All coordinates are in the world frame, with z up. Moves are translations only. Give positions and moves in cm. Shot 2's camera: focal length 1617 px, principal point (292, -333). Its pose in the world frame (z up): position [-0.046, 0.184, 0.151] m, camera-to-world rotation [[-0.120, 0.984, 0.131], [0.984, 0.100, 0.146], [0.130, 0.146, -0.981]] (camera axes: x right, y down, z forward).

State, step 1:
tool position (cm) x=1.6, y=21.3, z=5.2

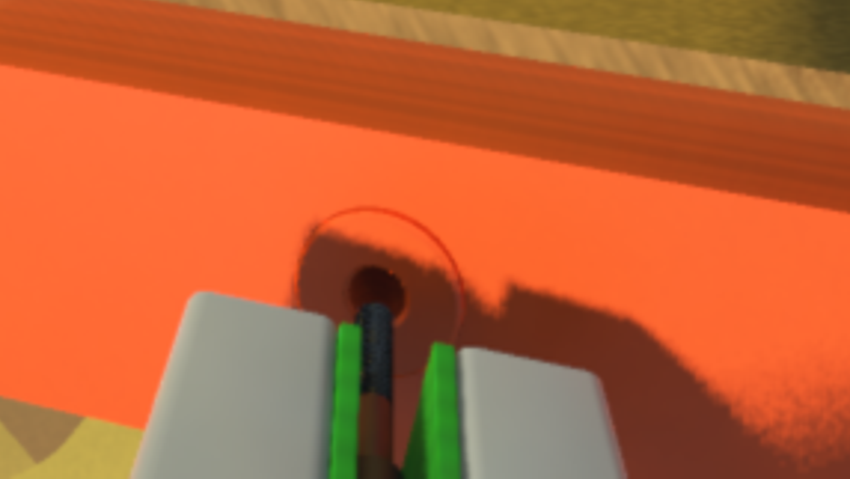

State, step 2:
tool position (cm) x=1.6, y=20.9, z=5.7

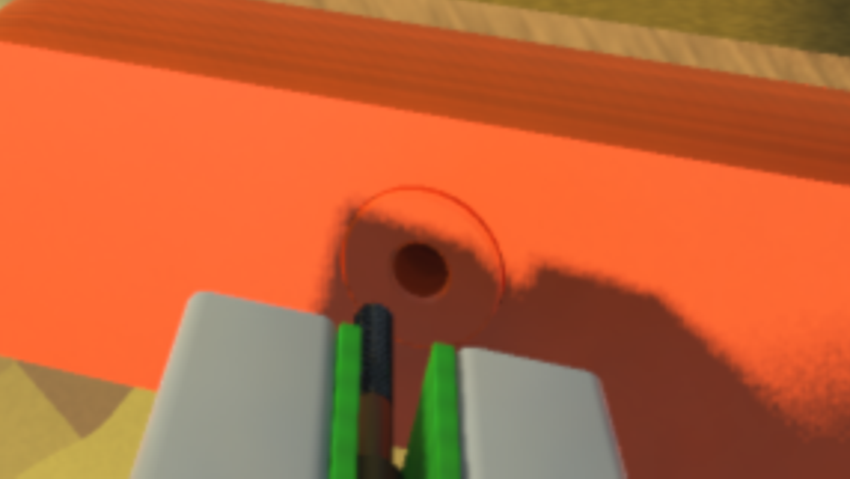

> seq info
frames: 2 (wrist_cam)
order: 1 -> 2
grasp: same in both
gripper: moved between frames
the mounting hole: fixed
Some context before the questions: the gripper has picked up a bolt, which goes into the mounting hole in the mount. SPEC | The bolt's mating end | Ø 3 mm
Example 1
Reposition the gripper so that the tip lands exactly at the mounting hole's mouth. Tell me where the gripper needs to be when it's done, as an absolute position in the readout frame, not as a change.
x=1.6, y=21.4, z=5.0

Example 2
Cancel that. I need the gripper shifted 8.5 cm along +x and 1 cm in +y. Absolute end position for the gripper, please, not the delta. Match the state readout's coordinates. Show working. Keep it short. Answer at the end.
Now at x=1.6, y=20.9, z=5.7
Move by x=8.5, y=1.0, z=0.0
x: 1.6 + 8.5 = 10.1
y: 20.9 + 1.0 = 21.9
z: 5.7 + 0.0 = 5.7
=> x=10.1, y=21.9, z=5.7

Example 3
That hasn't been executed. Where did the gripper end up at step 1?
x=1.6, y=21.3, z=5.2
